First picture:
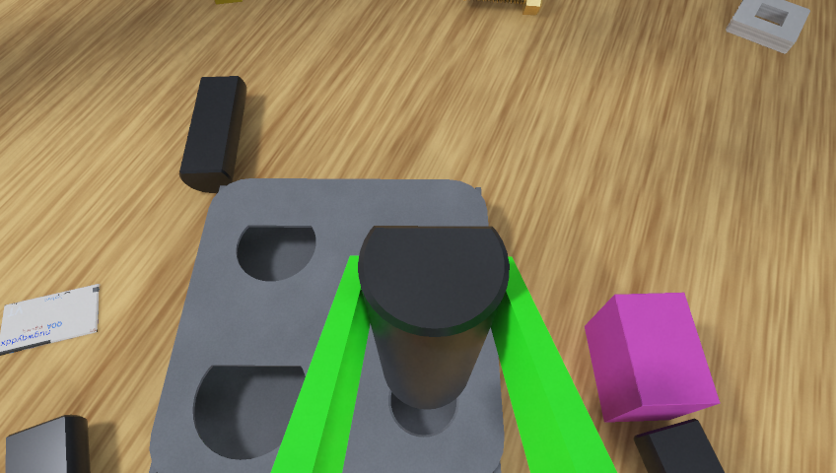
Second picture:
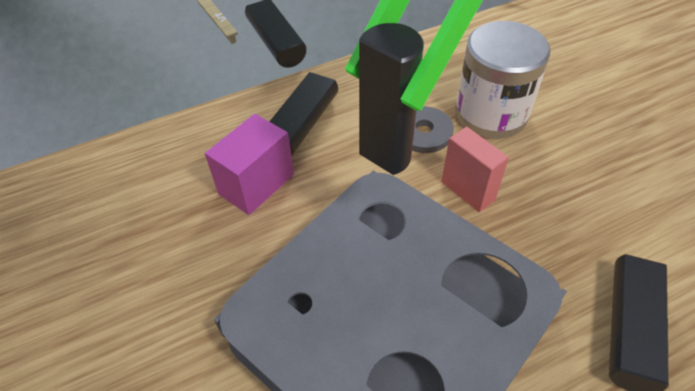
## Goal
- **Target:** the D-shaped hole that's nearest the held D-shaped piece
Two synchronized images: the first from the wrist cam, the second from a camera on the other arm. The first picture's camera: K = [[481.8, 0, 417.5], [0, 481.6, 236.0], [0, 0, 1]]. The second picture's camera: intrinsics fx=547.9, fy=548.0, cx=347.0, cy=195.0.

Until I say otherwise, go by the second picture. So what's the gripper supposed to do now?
It's lined up and straight, so slide it straight in.
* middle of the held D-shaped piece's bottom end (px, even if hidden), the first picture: x=426, y=364
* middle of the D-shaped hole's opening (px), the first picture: x=423, y=399
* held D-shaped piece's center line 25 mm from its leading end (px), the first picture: x=428, y=340
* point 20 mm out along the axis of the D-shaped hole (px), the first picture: x=424, y=389
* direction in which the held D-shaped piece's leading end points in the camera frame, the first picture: [0.00, 0.48, 0.87]
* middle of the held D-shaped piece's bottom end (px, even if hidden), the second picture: x=384, y=157
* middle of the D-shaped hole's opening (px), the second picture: x=381, y=220
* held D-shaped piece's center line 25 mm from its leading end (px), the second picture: x=386, y=123
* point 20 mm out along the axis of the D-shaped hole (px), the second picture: x=382, y=200
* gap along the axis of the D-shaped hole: 58 mm
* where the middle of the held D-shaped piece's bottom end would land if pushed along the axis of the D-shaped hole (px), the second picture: x=381, y=220
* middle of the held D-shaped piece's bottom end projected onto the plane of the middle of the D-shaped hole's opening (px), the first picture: x=424, y=399
